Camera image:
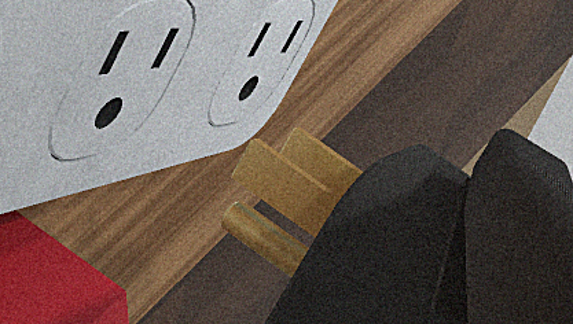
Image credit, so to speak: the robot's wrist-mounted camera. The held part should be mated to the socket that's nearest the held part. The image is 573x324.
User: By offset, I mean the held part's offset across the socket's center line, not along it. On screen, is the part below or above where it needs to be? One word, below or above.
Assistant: below
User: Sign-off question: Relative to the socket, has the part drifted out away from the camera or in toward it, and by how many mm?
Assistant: In toward the camera, 3 mm
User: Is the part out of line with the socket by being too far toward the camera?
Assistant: Yes
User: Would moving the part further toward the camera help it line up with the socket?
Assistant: No
